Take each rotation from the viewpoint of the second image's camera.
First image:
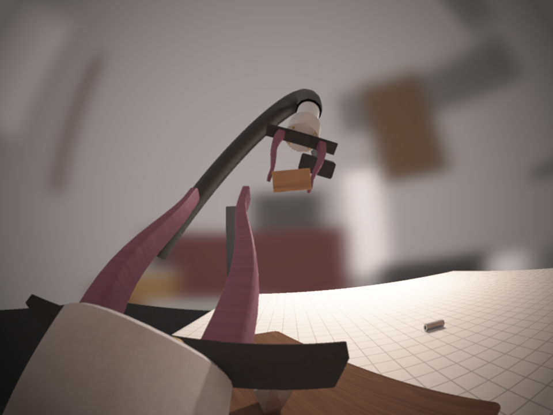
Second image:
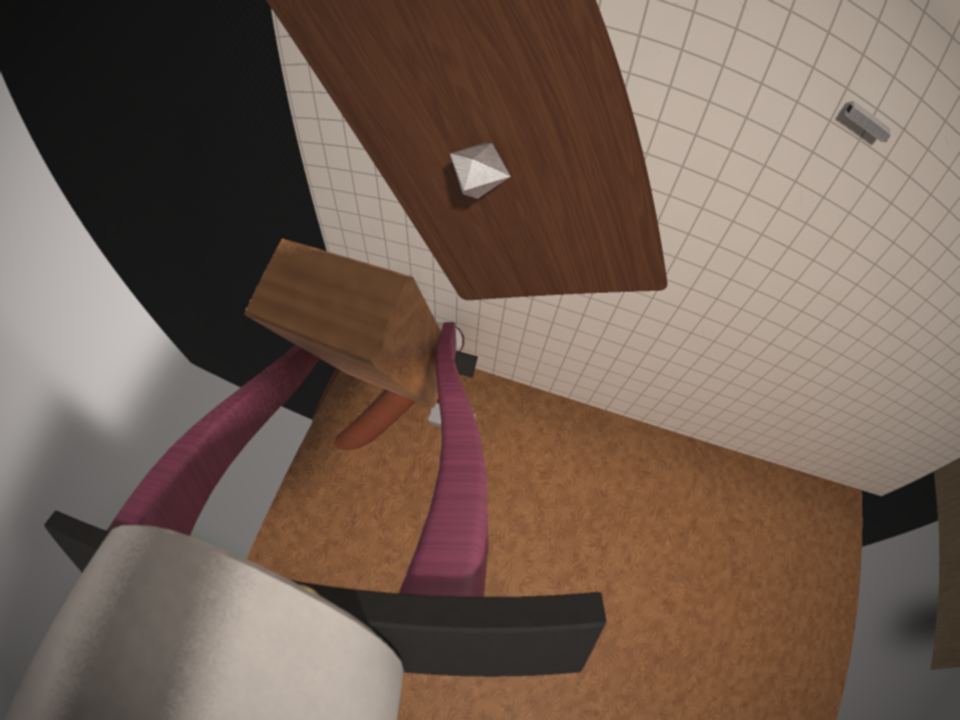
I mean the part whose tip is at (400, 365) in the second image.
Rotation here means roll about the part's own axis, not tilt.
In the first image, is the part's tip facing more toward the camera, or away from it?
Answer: Toward

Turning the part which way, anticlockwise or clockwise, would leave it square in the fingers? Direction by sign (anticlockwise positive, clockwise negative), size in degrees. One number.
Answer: +21
